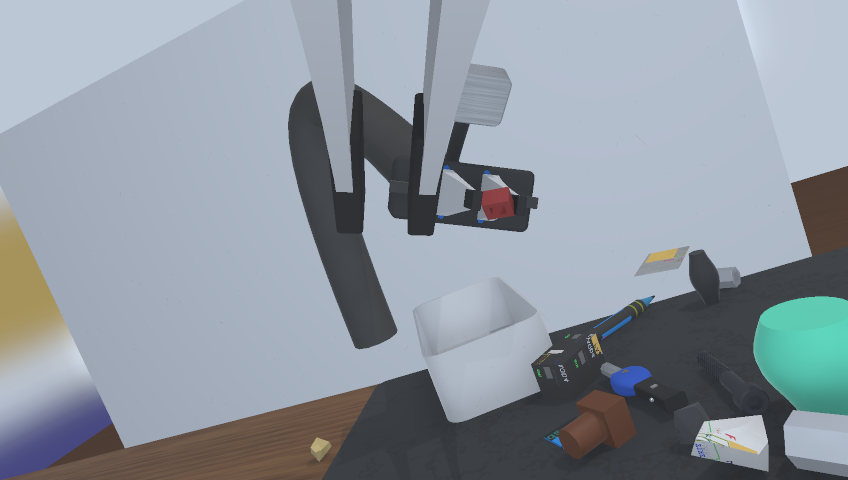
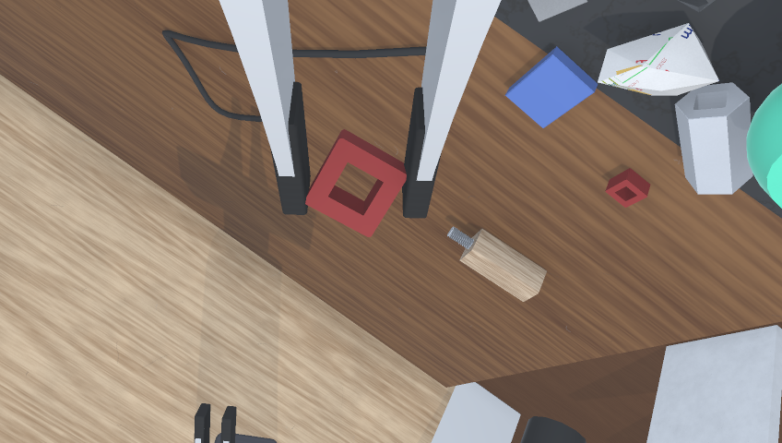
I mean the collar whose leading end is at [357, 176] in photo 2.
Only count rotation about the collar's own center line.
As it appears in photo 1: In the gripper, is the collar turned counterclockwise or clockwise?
counterclockwise

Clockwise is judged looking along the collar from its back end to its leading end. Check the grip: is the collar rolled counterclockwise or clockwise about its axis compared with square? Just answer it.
clockwise
